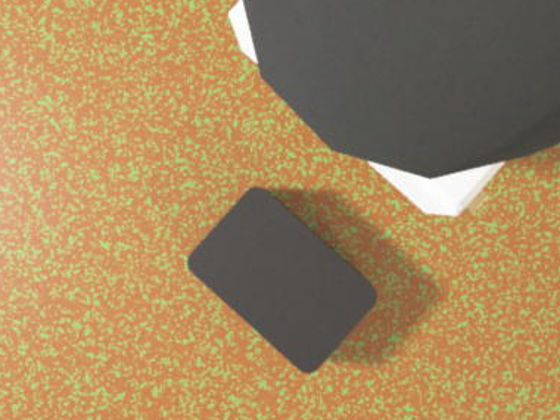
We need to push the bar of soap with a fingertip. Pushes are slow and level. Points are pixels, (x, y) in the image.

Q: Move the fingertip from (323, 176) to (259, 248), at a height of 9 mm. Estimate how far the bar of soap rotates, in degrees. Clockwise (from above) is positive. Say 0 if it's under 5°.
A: -24
